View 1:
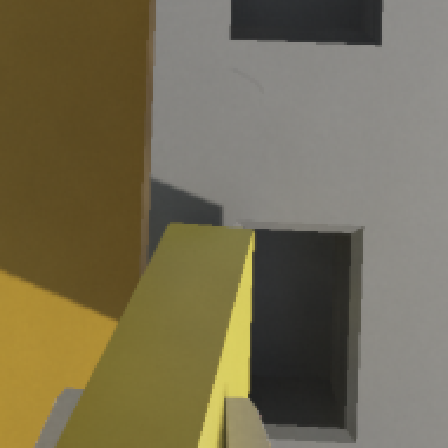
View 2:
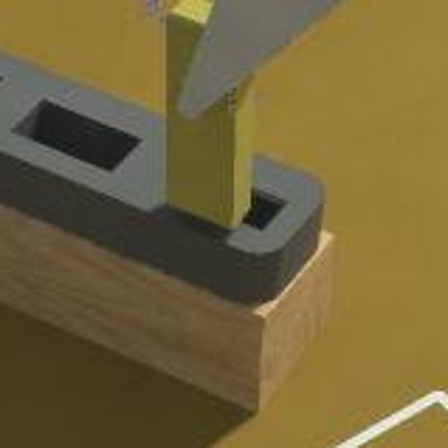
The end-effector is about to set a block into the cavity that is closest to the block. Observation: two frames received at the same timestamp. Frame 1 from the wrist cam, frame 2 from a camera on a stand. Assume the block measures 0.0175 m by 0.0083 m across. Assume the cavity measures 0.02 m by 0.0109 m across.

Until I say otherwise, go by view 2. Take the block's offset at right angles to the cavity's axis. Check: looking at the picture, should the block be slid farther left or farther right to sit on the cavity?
Farther right

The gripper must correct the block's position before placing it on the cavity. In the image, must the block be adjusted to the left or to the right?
To the right

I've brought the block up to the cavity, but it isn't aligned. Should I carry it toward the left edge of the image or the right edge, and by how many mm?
The right edge, 5.9 mm

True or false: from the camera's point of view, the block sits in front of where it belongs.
True

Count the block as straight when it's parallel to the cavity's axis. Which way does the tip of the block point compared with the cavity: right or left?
Right

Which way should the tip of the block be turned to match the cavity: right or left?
Left

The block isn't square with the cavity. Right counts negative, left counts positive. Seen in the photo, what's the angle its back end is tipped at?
3°

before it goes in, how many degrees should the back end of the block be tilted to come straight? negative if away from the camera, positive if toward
-6°
